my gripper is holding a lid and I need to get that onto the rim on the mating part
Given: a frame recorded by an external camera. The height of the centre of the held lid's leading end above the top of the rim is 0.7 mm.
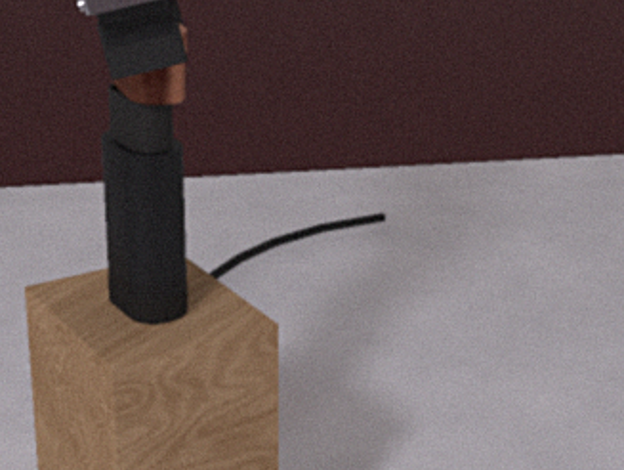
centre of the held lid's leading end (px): x=150, y=91
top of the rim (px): x=139, y=91
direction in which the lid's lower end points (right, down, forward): [-0.07, 0.93, 0.36]
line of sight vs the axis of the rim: 73°
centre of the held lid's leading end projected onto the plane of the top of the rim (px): x=150, y=93
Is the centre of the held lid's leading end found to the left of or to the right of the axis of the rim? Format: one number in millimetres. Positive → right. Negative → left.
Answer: 4
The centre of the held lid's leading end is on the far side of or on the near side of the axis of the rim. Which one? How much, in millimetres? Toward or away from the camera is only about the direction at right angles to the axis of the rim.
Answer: Unclear from this view: probably between 5 mm to the near side and 5 mm to the far side. A closer look or another angle would help.
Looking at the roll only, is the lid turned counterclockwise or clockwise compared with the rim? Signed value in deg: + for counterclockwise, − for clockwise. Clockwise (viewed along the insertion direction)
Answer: -8
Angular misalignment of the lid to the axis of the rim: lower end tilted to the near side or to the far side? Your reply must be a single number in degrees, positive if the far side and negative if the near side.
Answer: 0
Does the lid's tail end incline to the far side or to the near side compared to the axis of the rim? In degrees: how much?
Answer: 0°
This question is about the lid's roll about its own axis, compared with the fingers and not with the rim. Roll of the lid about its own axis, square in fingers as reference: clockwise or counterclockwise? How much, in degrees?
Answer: counterclockwise, 18°
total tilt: 3°
